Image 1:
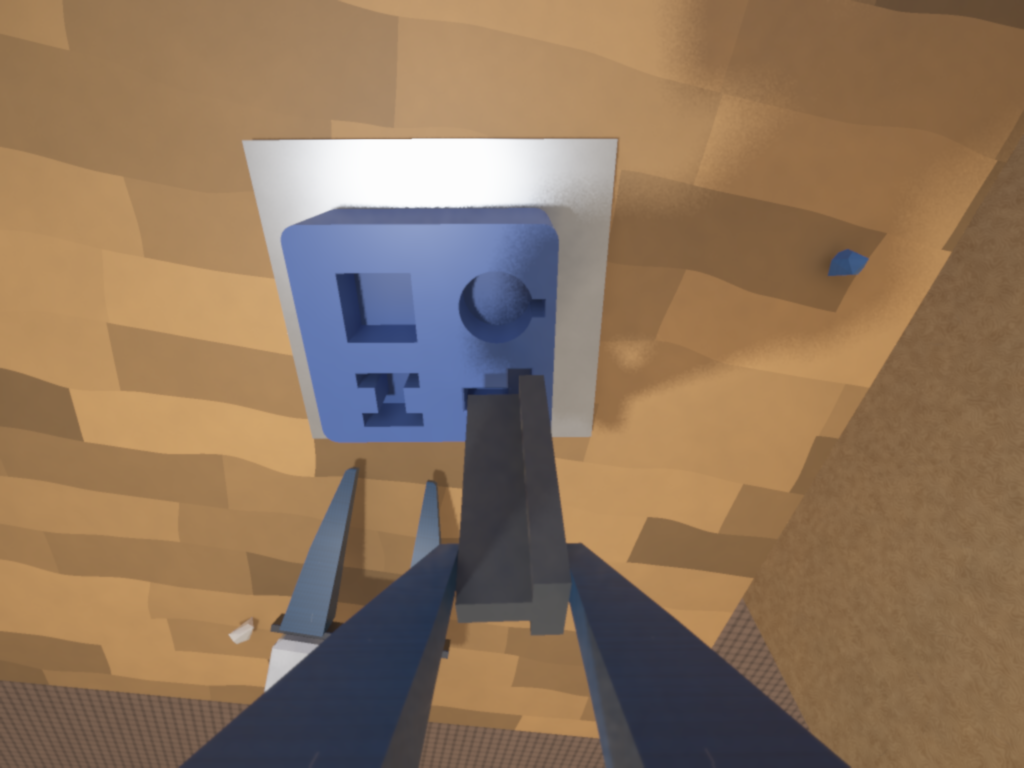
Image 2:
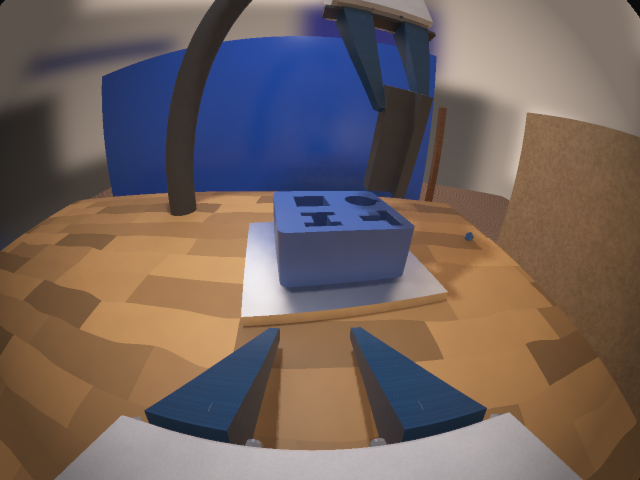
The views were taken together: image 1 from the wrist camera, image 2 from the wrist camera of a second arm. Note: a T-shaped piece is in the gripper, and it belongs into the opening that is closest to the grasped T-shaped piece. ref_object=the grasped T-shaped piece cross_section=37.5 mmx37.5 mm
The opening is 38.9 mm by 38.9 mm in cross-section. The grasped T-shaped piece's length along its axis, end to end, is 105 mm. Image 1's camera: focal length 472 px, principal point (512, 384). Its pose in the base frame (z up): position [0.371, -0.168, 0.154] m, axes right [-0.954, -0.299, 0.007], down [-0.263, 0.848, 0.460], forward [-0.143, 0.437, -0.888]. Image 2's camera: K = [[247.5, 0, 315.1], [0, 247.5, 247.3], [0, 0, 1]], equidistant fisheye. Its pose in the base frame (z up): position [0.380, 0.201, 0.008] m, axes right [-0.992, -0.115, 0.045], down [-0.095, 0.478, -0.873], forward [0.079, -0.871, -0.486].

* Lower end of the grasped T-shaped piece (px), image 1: (505, 404)
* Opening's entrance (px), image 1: (497, 400)
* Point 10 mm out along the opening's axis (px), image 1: (497, 408)
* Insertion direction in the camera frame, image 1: [-0.01, -0.46, 0.89]
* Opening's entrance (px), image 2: (378, 217)
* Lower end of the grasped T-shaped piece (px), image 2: (381, 188)
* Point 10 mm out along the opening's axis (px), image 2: (380, 208)
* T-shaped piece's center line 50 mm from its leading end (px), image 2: (392, 144)
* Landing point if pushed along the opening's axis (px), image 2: (377, 212)
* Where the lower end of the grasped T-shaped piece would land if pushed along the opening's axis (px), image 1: (505, 379)

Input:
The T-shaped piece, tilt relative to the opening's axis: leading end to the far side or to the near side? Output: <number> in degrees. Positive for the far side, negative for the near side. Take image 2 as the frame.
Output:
10

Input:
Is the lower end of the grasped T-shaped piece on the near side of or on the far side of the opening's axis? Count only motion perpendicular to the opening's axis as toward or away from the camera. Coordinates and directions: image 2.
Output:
Far side

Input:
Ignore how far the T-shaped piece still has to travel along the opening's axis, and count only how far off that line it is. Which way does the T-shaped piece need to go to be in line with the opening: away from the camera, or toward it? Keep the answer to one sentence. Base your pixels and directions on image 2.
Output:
It needs to go toward the camera.

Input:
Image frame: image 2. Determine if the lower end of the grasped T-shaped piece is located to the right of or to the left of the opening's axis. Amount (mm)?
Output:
Left, 1.8 mm
